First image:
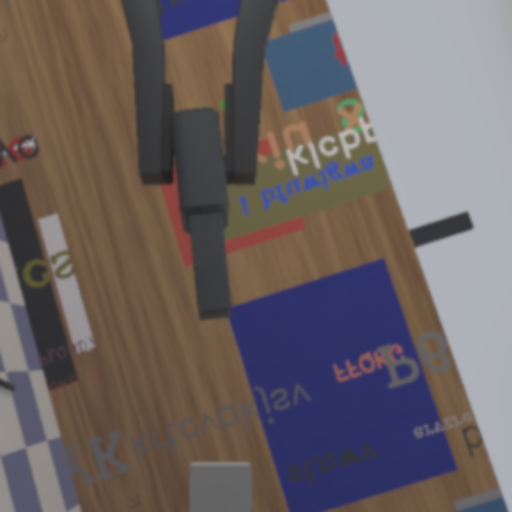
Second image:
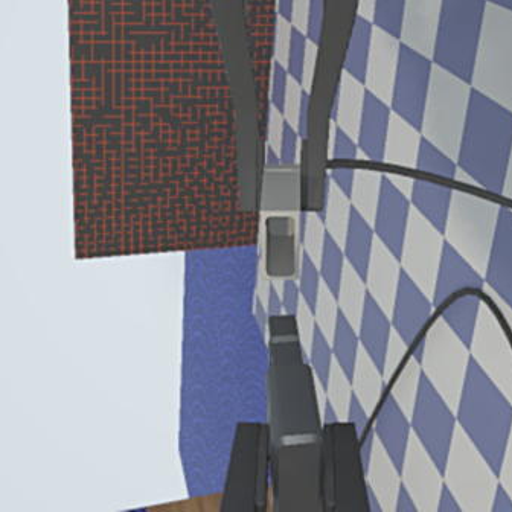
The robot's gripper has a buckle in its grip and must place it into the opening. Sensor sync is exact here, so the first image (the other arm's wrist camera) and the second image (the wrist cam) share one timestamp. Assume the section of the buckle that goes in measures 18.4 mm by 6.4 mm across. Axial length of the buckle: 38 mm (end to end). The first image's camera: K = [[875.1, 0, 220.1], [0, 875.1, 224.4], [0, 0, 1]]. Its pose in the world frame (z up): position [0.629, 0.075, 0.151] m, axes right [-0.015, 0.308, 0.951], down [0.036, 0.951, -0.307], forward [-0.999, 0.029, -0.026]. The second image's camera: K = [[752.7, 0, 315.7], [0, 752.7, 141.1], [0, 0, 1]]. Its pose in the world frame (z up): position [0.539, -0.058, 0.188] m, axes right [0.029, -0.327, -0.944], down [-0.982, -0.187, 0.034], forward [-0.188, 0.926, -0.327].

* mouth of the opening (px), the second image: (280, 247)
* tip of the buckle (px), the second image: (281, 344)
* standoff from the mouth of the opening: 28.1 mm
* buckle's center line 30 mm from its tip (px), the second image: (294, 448)

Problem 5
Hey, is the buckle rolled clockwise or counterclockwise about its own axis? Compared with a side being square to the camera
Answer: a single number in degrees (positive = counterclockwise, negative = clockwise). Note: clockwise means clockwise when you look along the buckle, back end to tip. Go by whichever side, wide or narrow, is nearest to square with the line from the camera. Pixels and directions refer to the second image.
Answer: -5

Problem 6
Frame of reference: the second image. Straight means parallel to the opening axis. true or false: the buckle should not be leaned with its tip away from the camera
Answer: true
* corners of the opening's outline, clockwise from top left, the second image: (265, 216), (294, 216), (294, 276), (266, 276)
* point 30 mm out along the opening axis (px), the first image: (220, 297)
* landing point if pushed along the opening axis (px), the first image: (214, 465)
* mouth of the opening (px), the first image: (220, 464)
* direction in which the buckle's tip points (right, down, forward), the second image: [-0.12, -0.43, 0.89]
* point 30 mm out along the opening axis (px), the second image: (276, 330)

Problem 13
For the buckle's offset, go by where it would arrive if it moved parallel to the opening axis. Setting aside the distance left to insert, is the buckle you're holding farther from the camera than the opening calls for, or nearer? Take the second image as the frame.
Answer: Farther

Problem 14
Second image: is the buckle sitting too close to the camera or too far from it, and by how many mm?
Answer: too far from the camera, 5.9 mm

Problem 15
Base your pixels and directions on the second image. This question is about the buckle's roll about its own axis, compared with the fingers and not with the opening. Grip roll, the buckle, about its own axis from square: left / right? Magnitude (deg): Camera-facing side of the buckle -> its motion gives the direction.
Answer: 0°
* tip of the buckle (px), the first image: (215, 314)
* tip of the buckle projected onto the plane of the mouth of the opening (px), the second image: (284, 265)
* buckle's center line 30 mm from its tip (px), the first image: (199, 165)
